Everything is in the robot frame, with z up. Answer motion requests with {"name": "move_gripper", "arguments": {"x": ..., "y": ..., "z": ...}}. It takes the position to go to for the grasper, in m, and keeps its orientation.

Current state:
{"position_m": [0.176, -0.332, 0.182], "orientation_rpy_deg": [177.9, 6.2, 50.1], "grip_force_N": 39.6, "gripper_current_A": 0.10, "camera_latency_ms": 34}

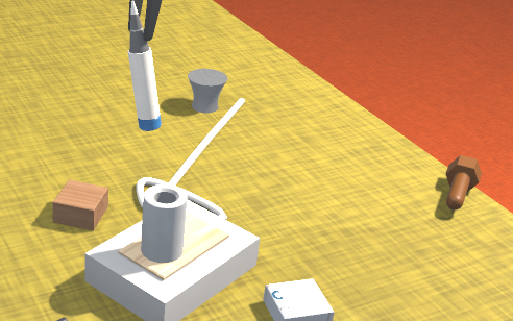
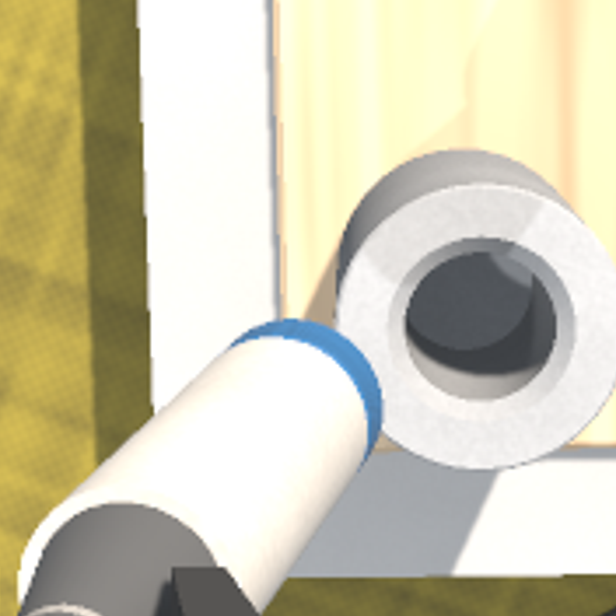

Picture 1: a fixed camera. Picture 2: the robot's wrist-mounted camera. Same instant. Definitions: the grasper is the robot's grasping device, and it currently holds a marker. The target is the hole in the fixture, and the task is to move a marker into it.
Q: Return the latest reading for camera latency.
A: 34 ms
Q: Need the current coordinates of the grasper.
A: [0.176, -0.332, 0.182]
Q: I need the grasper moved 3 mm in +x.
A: {"name": "move_gripper", "arguments": {"x": 0.179, "y": -0.332, "z": 0.182}}
